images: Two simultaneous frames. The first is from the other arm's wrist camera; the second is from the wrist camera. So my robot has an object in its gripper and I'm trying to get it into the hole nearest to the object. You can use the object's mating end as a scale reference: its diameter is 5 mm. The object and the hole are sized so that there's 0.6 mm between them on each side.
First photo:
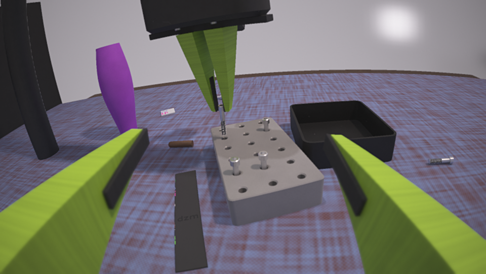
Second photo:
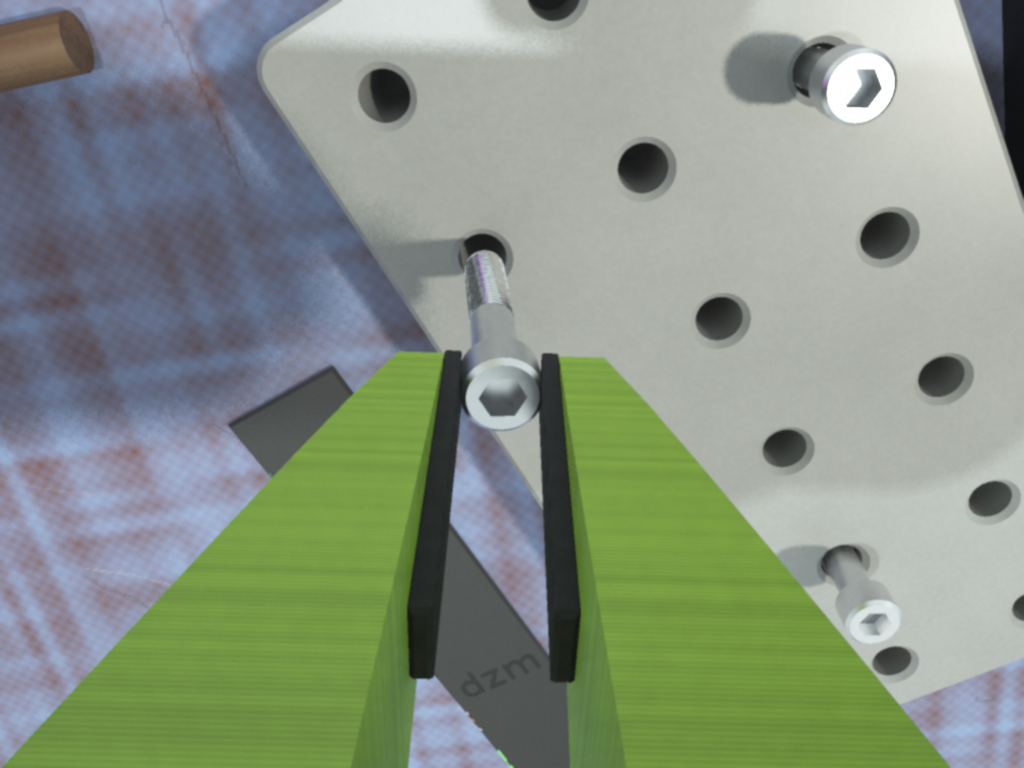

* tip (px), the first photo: (224, 134)
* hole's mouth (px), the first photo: (224, 138)
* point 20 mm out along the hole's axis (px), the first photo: (221, 120)
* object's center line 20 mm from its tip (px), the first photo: (222, 116)
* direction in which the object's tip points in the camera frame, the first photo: [0.05, 0.87, 0.50]
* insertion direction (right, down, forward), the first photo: [0.12, 0.89, 0.44]
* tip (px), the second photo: (484, 268)
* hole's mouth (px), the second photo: (482, 259)
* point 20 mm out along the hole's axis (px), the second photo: (476, 318)
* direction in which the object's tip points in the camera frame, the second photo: [-0.08, -0.48, 0.87]
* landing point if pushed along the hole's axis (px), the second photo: (485, 257)
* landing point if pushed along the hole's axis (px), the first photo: (224, 138)
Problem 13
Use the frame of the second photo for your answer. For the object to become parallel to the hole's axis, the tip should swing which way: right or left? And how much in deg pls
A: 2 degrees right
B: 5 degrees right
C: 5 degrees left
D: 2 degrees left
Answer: B
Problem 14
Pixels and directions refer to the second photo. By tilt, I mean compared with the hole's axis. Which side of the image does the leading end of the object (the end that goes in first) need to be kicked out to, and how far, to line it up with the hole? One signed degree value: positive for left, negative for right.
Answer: -5°
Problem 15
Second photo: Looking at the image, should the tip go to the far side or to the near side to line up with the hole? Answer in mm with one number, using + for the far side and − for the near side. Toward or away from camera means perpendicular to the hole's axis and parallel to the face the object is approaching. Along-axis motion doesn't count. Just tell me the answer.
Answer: 0
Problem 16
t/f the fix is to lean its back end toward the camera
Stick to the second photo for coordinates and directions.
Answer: true
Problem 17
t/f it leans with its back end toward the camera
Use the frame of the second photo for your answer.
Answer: false
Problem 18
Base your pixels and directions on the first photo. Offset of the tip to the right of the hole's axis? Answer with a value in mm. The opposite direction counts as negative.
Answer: 0
